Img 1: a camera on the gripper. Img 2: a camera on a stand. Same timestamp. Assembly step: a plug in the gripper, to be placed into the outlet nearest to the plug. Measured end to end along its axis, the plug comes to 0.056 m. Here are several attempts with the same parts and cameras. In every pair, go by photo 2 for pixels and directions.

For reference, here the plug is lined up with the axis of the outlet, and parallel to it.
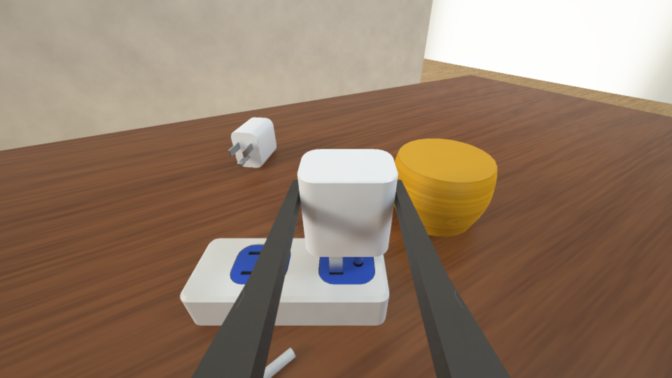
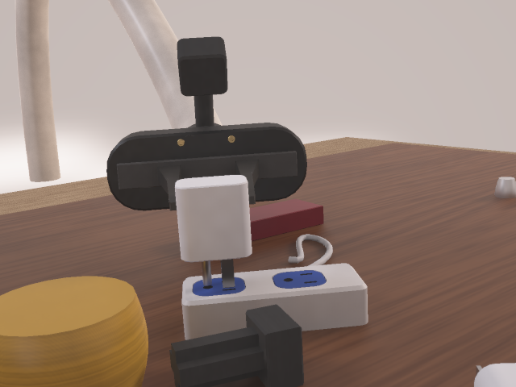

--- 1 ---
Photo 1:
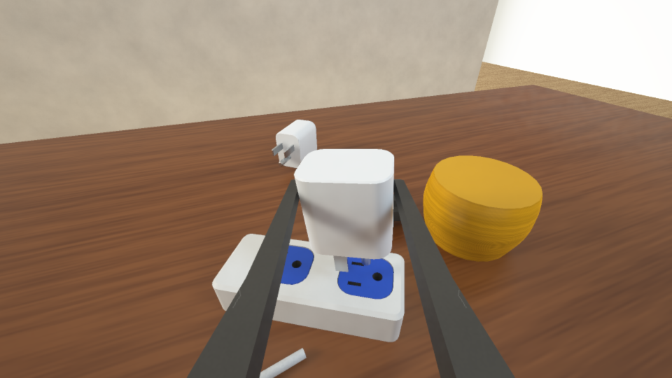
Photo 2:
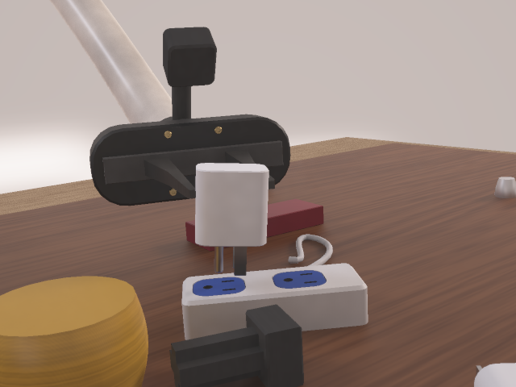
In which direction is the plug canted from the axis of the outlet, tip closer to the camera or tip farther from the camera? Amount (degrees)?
0.6 degrees closer
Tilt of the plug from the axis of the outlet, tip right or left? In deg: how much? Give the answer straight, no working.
5.1 degrees left
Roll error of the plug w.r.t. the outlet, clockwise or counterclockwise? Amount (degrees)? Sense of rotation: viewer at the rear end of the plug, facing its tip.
0.3 degrees clockwise
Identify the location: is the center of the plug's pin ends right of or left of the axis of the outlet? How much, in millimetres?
6 mm right

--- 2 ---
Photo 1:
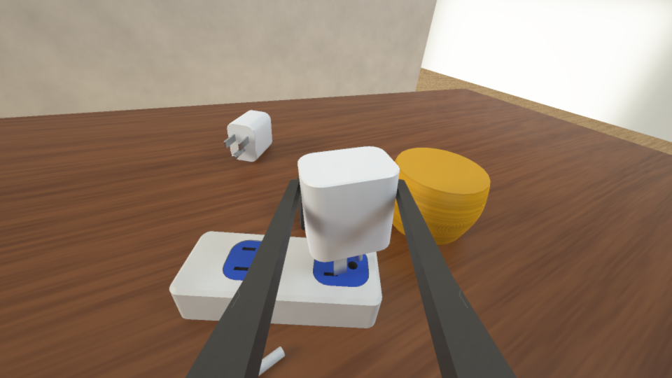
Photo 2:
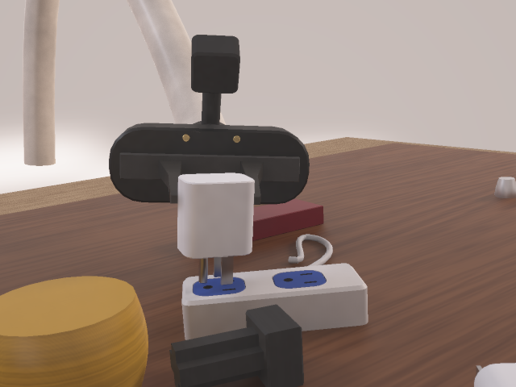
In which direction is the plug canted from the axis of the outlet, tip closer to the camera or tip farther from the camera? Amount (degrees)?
0.1 degrees closer
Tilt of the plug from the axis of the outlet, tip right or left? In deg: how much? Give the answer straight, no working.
5.5 degrees left
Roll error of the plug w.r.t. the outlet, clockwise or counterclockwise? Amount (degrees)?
15.5 degrees counterclockwise
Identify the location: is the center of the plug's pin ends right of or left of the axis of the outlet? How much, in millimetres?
3 mm left
